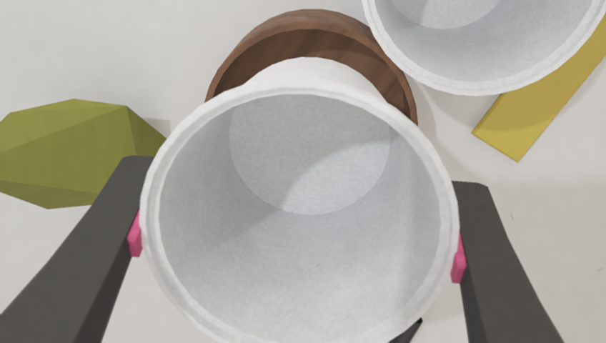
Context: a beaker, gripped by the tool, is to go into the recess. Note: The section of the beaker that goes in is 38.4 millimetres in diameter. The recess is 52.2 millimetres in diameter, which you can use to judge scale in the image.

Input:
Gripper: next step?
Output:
It's lined up and straight, so guide it straight in.
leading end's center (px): (309, 141)
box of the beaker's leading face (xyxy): [226, 57, 394, 216]
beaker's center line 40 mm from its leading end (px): (299, 223)
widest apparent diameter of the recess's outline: 202 px
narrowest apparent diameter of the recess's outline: 191 px
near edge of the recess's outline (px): (322, 29)
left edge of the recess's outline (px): (208, 118)
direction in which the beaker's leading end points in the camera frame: [0.04, -0.39, 0.92]
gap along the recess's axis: 17.7 mm
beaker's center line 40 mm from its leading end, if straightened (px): (299, 223)
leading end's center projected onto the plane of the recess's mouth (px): (312, 117)
